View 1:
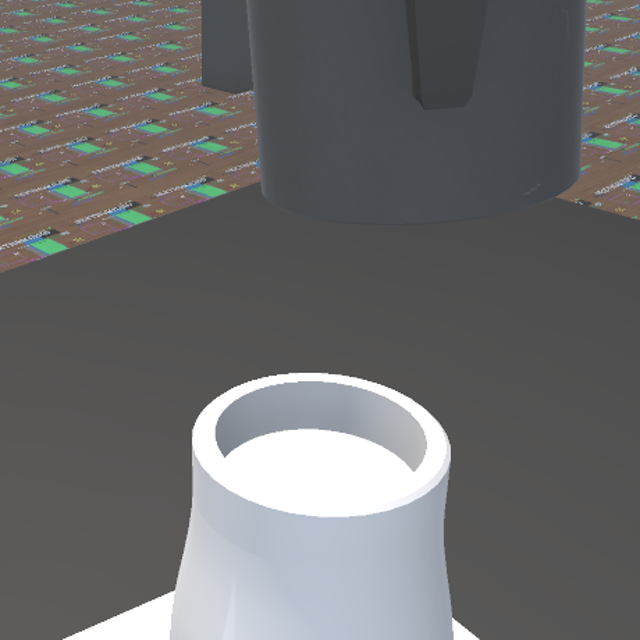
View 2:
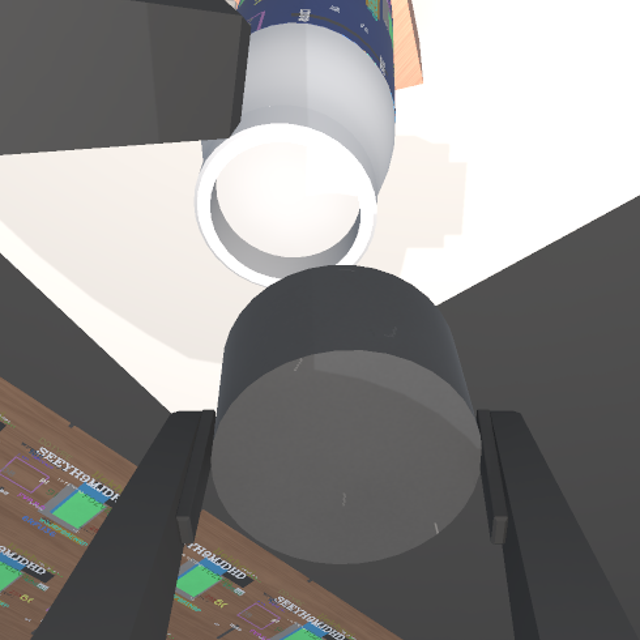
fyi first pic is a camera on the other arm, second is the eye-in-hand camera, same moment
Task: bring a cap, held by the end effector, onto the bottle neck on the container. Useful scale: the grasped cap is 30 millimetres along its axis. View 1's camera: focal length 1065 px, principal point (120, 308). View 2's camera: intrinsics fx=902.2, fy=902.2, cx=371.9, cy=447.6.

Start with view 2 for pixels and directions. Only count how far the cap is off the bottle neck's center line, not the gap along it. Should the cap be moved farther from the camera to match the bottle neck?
No
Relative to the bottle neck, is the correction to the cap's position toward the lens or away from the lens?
Toward the lens
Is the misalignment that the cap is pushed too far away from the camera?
Yes
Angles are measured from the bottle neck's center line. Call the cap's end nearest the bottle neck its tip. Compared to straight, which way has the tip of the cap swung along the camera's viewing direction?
Away from the camera
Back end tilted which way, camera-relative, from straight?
Toward the camera.
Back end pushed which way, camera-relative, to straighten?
Away from the camera.
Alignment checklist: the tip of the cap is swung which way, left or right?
left
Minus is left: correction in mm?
-14.6 mm
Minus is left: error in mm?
14.6 mm
